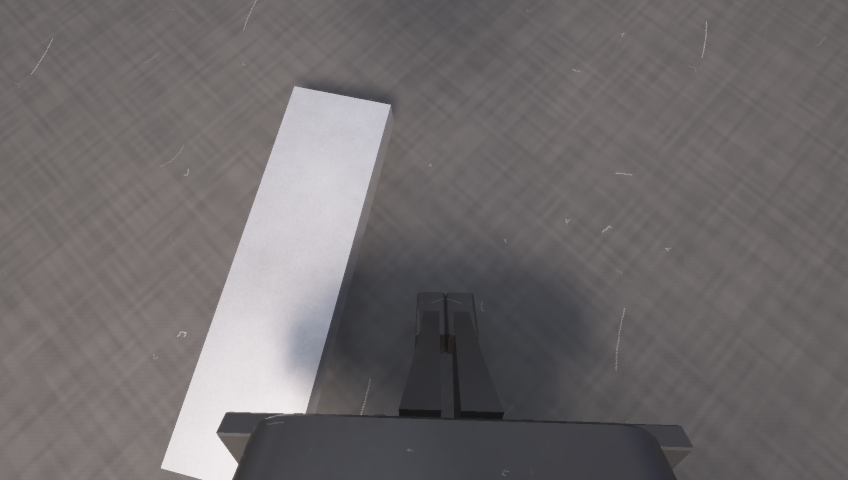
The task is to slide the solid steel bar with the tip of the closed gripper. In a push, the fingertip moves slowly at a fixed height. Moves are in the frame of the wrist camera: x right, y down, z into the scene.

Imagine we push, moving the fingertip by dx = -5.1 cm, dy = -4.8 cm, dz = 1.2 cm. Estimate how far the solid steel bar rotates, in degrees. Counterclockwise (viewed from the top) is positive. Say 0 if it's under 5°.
23
